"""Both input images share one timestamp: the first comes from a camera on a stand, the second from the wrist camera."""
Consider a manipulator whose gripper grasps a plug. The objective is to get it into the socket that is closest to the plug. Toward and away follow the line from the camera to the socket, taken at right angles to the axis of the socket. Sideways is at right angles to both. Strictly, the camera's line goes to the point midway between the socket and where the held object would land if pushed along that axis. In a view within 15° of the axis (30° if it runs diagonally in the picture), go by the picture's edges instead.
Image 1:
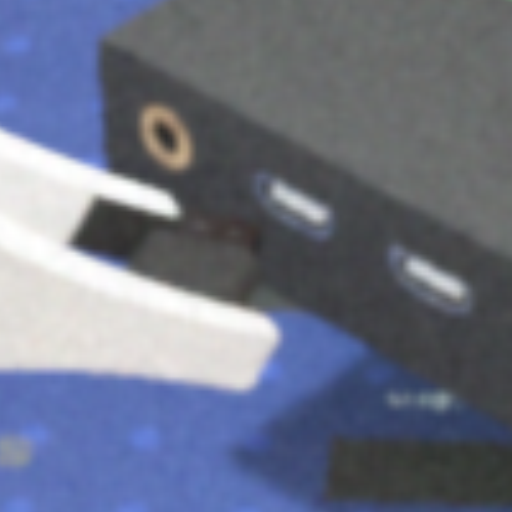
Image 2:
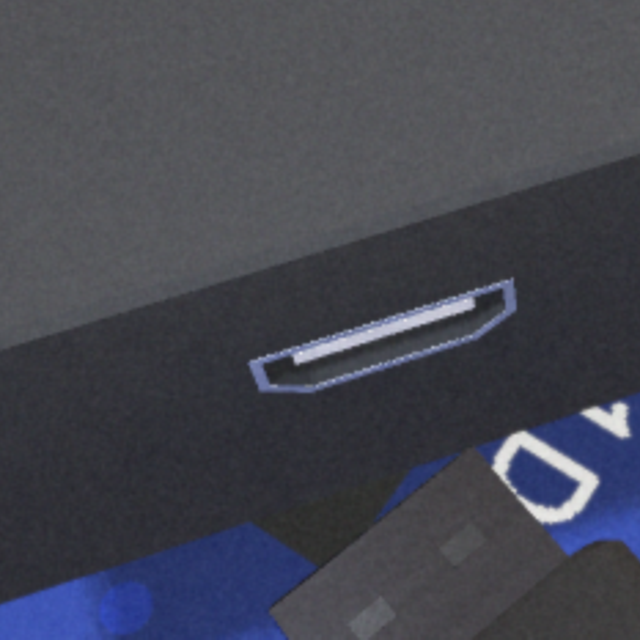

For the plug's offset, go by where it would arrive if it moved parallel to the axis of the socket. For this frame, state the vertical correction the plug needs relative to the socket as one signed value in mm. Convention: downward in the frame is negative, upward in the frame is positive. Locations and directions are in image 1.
-3.6 mm

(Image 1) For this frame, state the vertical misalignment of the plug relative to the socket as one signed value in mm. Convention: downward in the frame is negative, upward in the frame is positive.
+3.6 mm

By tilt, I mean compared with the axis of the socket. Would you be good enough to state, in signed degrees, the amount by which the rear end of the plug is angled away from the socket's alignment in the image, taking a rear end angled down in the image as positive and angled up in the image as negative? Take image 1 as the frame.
+15°

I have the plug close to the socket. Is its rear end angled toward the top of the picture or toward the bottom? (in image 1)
Bottom

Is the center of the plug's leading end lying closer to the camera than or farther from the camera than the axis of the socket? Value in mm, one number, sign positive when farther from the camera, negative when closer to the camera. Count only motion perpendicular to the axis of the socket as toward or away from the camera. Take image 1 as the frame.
+1.6

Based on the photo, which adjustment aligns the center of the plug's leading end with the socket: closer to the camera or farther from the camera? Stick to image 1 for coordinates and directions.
Closer

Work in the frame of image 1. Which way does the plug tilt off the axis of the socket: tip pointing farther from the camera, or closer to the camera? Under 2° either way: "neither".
Farther

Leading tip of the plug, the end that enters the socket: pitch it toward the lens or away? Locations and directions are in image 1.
Toward the lens
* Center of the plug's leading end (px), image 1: (227, 225)
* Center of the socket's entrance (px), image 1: (294, 208)
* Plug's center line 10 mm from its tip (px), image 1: (203, 261)
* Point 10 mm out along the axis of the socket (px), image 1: (251, 236)
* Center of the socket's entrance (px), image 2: (388, 342)
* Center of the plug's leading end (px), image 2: (375, 537)
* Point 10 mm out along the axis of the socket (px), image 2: (434, 496)
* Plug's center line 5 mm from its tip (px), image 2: (430, 604)
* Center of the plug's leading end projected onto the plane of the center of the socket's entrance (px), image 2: (325, 353)
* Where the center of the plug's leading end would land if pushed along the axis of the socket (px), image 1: (277, 192)

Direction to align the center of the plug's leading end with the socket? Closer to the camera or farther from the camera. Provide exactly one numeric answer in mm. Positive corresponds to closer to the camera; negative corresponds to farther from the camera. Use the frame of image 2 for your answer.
-1.2
